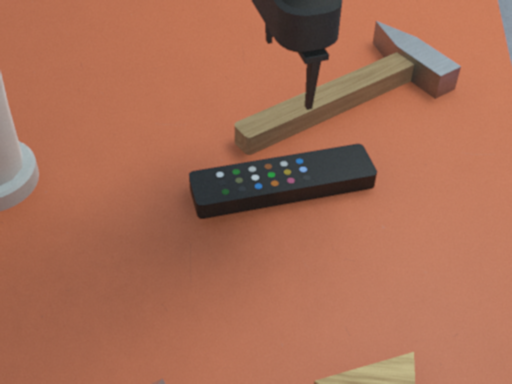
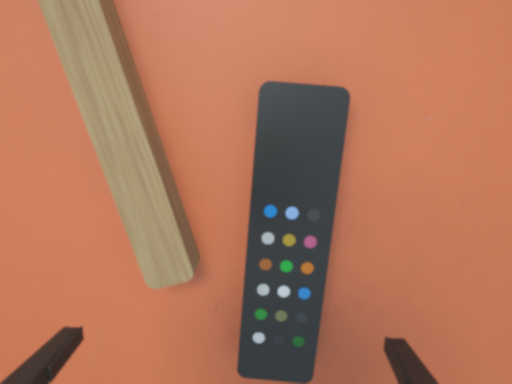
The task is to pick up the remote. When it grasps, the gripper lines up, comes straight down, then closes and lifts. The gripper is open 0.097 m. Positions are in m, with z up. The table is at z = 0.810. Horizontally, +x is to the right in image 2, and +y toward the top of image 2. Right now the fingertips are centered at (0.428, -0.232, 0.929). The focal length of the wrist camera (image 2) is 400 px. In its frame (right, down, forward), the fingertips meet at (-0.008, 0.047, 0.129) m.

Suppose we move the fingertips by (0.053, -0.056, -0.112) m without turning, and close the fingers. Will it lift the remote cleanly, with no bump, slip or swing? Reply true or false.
false

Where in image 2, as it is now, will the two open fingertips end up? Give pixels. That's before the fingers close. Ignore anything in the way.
(256, 309) and (413, 314)

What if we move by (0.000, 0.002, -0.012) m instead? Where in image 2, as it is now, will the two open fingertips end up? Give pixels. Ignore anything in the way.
(98, 307) and (374, 316)

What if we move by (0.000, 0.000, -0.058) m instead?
(139, 260) and (349, 266)
